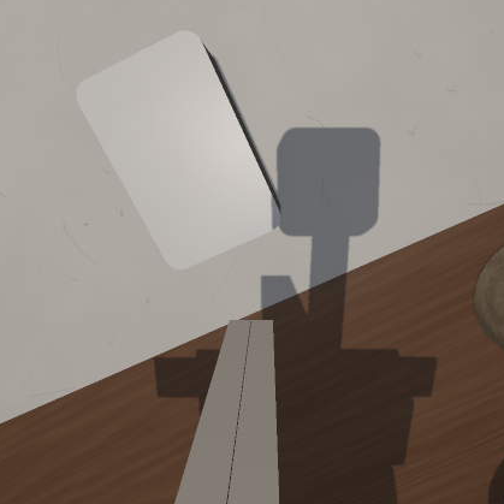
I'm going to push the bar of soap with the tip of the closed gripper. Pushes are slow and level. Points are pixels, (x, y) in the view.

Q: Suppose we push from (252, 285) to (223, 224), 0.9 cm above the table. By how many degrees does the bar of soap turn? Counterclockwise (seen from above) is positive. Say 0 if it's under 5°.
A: 0
